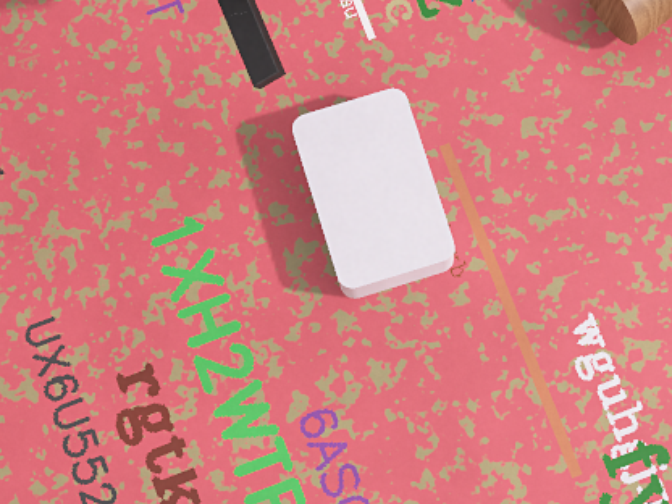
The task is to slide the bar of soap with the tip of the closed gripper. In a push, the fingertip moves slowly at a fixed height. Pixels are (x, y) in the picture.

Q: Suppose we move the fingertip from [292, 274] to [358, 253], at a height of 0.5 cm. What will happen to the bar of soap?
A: It slides, and turns counterclockwise by about 20° (seen from above).
